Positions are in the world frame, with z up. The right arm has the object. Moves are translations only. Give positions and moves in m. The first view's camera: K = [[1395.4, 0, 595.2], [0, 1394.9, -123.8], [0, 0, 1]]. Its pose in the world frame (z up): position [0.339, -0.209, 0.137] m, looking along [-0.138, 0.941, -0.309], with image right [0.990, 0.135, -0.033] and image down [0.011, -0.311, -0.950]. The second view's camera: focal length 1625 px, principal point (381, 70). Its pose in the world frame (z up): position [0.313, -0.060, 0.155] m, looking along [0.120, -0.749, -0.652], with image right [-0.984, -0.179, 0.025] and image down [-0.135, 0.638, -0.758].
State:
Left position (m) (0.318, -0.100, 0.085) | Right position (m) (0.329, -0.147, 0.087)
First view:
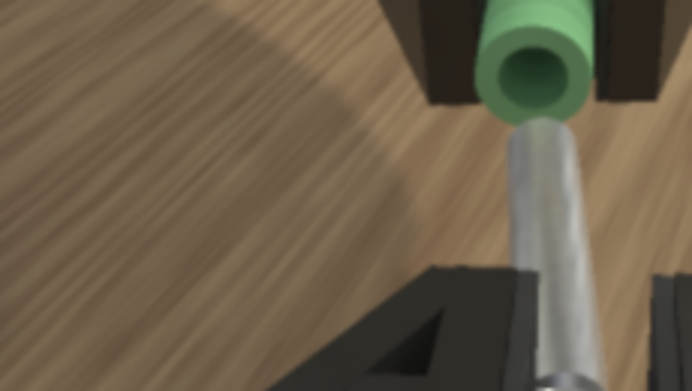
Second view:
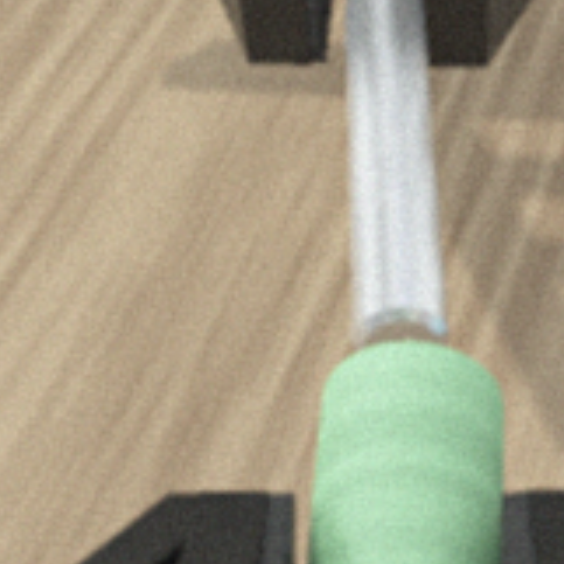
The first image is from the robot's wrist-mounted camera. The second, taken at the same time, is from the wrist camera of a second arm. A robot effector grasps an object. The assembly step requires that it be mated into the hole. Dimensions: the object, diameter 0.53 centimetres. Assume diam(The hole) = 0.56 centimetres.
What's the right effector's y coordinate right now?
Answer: -0.147 m
